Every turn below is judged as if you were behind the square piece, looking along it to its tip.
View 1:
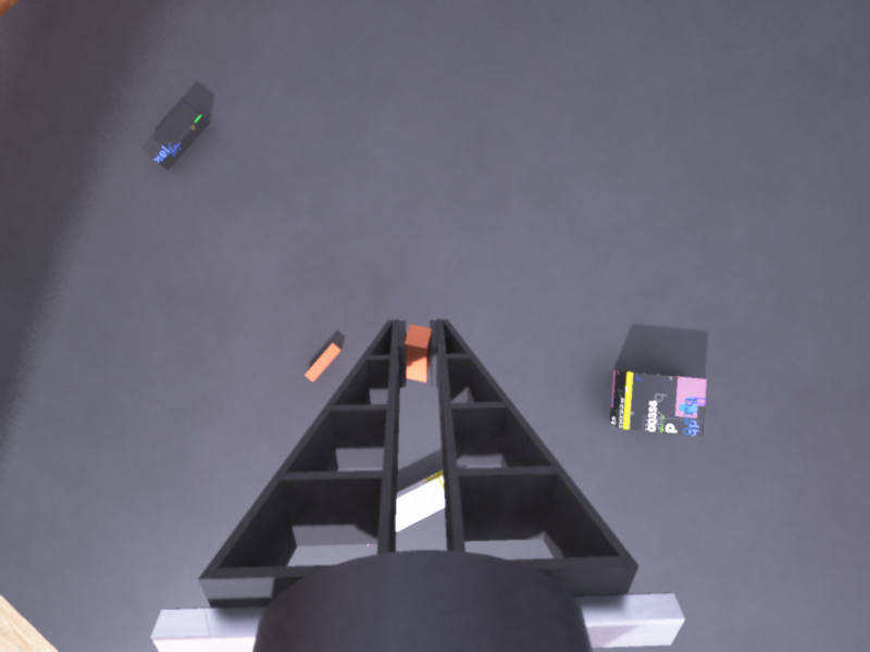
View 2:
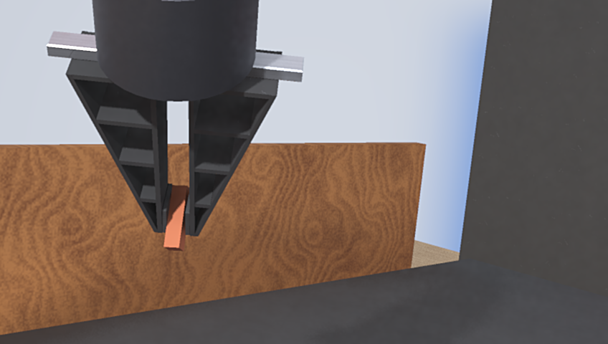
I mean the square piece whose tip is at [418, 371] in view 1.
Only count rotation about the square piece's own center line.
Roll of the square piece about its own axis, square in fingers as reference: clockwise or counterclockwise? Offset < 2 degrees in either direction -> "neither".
clockwise
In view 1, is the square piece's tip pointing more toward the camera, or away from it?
away
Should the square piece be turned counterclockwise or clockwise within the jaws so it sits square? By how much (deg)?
counterclockwise, 14 degrees
